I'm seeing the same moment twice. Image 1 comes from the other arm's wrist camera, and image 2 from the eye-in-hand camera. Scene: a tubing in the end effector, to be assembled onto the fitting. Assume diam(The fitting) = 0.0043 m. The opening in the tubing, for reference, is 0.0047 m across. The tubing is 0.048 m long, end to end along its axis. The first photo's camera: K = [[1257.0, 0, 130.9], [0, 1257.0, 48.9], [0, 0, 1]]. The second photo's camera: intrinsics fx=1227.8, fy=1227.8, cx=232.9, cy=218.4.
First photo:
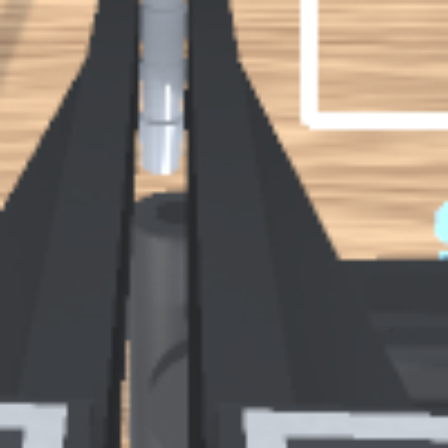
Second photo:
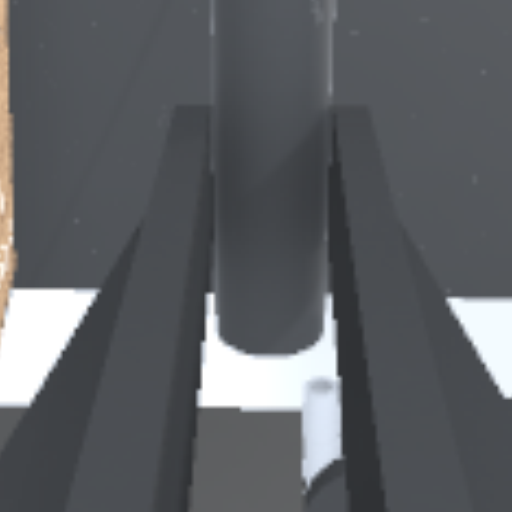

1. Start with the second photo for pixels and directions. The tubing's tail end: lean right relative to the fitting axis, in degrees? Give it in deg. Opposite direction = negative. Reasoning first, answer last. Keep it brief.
Leading end at (269, 329)
20 mm back along its center line: (271, 131)
If it were straight, that would be at (262, 129)
The difference has a component of 9.2 px right
At about 11.51 px/mm, that's 9.2 / 11.51 = 0.8 mm
Its tail end leans asin(0.8 / 20) = 2° that way, so its leading end points left
Answer: 2
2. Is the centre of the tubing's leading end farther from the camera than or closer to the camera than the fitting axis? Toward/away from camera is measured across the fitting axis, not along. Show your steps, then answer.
The second photo: leading end at (269, 329), fitting at (321, 386)
The first photo: leading end at (177, 212), fitting at (160, 165)
Let g be the gap along the axis, d the offset away from the second photo's camera, and s the offset to the right in the second photo
s ≈ -4.8 mm
In the second photo it looks 5.3 mm out along the axis: 0.85 g + 0.53 d + 0.01 s = 5.3
In the first photo it looks 1.7 mm across the axis (right is positive): -1.0 d - 0.01 s = 1.7
Solving: g = 7.3 mm, d = -1.7 mm
Answer: closer
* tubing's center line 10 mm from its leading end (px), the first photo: (177, 304)
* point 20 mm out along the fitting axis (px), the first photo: (156, 352)
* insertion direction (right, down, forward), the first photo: [0.01, -0.93, -0.37]
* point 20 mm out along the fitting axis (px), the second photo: (317, 197)
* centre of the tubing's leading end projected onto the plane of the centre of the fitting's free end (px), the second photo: (272, 396)
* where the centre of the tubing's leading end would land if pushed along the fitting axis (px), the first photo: (179, 143)
